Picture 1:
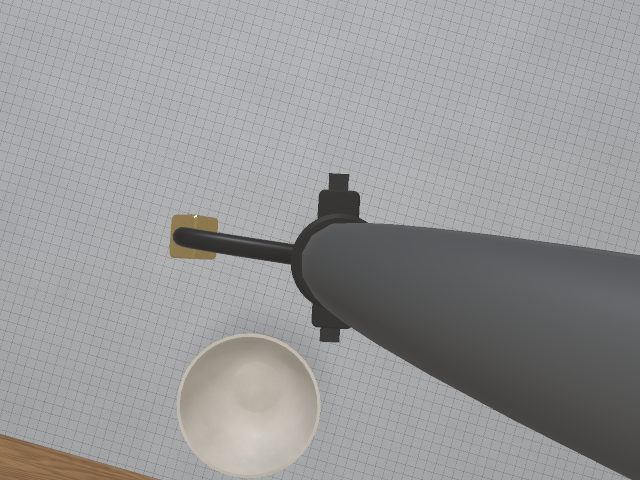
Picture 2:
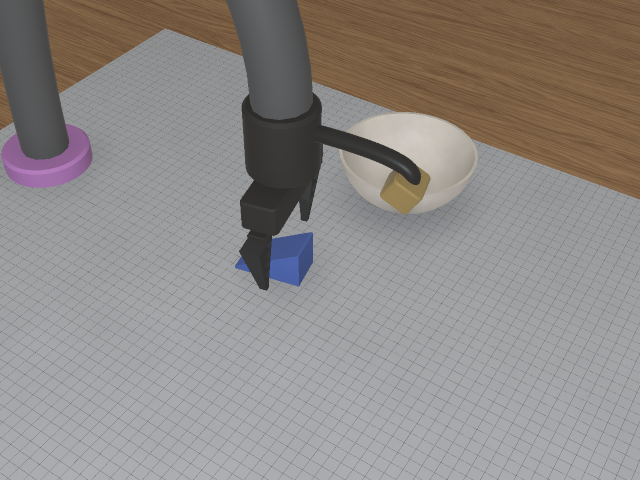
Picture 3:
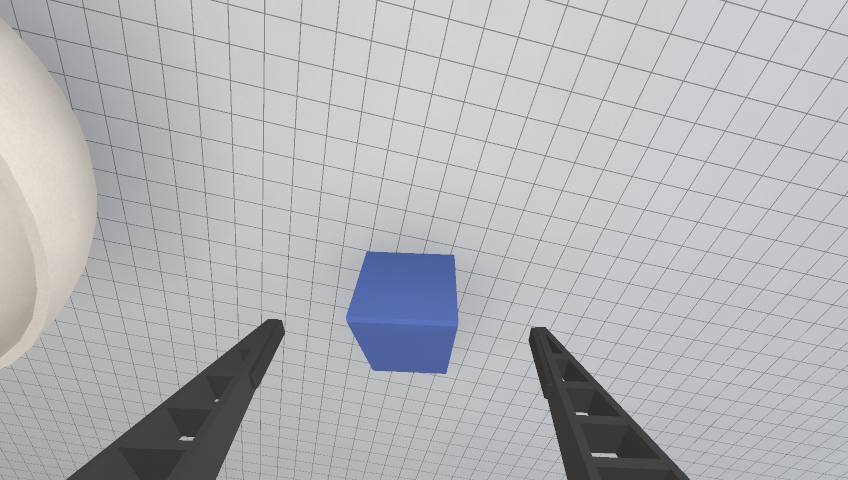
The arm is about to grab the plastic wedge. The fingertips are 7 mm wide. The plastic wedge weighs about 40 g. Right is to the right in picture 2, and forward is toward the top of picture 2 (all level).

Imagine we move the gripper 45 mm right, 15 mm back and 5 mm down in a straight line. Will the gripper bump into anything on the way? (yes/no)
no
